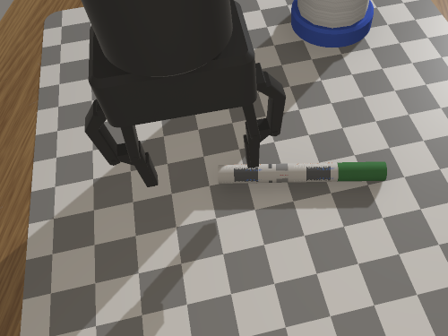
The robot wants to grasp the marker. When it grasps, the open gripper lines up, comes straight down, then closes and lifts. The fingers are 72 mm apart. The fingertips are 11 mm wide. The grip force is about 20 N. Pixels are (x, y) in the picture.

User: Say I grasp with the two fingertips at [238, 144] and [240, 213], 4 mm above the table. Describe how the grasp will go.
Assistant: It's held firmly, and lifts cleanly.
